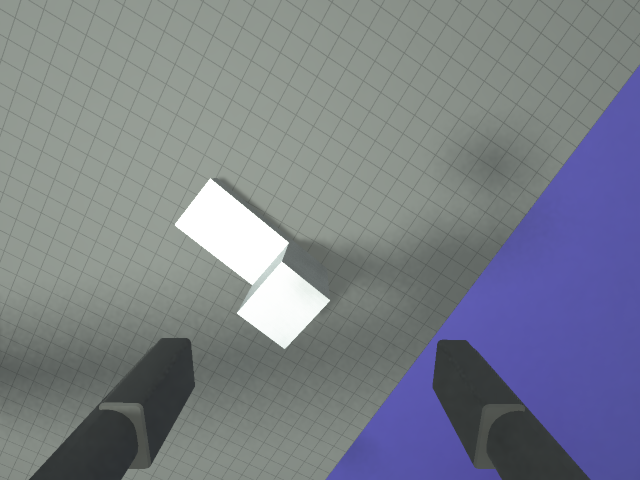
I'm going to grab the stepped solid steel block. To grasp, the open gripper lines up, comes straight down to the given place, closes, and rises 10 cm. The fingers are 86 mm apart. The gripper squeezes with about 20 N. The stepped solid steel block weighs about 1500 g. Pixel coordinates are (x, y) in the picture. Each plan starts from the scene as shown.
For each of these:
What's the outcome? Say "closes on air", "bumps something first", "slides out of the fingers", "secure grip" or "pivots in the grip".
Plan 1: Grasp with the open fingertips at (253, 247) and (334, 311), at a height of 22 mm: secure grip
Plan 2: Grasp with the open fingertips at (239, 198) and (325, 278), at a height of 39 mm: bumps something first
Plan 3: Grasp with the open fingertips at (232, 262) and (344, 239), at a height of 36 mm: slides out of the fingers
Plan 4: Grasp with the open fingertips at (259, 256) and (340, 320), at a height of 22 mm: secure grip
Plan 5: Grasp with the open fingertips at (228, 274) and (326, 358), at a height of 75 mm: closes on air
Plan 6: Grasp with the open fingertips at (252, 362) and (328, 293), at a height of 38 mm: bumps something first
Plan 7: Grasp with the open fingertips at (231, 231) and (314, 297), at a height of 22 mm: secure grip
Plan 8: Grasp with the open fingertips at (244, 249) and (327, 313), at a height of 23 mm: secure grip
